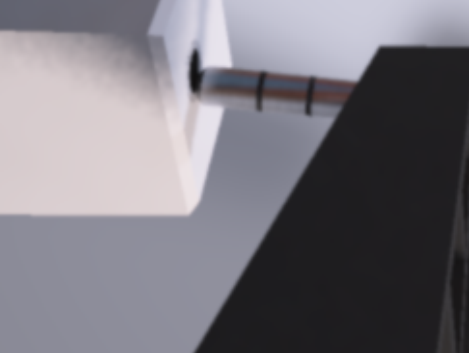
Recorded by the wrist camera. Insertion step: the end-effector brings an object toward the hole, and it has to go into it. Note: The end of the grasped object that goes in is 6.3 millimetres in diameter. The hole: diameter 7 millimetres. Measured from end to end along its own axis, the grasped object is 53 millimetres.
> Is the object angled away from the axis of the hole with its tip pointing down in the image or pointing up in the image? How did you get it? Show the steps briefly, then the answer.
Tip at (199,84)
20 mm back along its center line: (331,97)
If it were straight, that would be at (331,87)
The difference has a component of 10.4 px down in the image
At about 6.35 px/mm, that's 10.4 / 6.35 = 1.6 mm
Its tail end leans asin(1.6 / 20) = 5° that way, so its tip points up in the image
Answer: up
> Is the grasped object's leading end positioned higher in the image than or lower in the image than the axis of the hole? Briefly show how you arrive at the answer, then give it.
Tip at (199,84), hole at (194,71)
Gap along the axis ≈ 0.3 mm
Pushed straight in, it lands at (197,84)
Its miss has a component of 13.7 px down in the image
Scale that way ≈ 6.52 px/mm
Offset = 13.7 / 6.52 = 2.1 mm
Answer: lower
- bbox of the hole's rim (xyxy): [188, 48, 199, 93]
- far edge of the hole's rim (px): (199,71)
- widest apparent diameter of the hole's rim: 46 px
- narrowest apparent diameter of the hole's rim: 11 px
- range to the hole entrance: 15.3 cm
